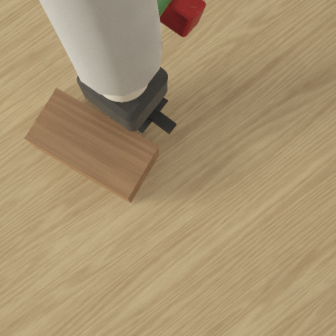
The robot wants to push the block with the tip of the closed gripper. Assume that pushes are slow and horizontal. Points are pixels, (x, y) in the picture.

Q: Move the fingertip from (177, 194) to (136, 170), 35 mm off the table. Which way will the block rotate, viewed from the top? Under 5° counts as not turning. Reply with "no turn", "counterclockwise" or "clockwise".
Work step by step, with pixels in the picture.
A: In the picture, it goes mostly left.
The center of mass is at (94, 147).
The push's line passes through the center of mass.
Pushing left, through the center of mass, slides it with almost no turn.
Answer: no turn
